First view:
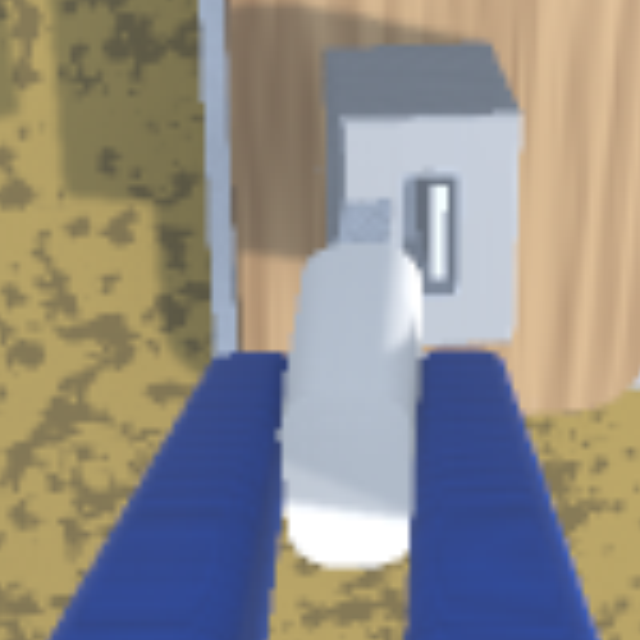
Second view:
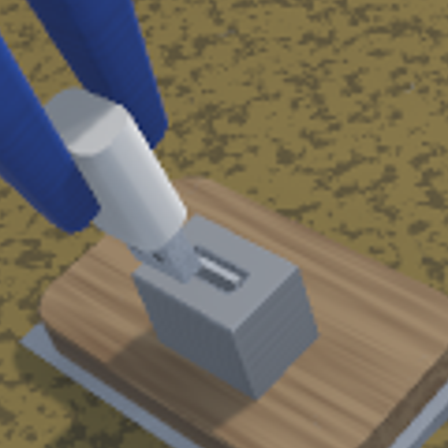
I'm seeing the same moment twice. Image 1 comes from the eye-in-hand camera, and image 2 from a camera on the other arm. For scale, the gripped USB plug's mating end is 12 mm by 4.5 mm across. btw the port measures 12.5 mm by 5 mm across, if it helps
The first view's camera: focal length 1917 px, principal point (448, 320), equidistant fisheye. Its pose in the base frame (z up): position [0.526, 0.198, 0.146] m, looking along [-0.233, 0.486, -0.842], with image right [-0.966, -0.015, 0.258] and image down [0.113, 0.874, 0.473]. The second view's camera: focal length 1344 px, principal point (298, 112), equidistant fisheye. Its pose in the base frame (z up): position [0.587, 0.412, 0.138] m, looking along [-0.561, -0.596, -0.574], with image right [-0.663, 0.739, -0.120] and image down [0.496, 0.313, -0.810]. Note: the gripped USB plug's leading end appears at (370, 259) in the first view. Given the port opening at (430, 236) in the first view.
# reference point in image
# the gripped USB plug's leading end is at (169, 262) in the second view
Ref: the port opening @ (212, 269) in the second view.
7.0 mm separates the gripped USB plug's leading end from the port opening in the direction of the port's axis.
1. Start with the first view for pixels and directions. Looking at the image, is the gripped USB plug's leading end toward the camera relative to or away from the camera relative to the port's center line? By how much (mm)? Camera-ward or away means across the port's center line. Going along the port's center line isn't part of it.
Toward, 2.9 mm
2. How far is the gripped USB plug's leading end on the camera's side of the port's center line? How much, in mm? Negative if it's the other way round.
2.9
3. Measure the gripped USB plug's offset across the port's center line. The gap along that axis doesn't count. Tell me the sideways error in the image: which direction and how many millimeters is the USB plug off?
Left, 5.8 mm
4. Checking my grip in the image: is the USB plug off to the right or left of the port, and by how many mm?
Left, 5.8 mm
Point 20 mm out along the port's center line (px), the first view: (461, 342)
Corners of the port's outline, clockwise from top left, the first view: (404, 176), (458, 174), (455, 293), (403, 296)
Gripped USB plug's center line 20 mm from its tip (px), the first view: (359, 374)
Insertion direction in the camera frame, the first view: [-0.14, -0.48, 0.86]
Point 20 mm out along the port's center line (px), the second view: (181, 183)
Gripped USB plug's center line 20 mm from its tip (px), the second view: (120, 186)
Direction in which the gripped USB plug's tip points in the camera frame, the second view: [0.29, 0.65, 0.70]
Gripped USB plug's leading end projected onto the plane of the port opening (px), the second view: (180, 290)
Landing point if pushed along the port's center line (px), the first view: (362, 225)
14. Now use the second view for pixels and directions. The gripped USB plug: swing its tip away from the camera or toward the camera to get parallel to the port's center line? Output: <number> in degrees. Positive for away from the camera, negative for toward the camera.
-4
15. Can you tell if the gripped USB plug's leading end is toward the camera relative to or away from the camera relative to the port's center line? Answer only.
Toward
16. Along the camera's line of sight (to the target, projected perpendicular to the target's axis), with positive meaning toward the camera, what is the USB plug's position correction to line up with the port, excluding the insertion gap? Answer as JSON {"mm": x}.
{"mm": -1.9}
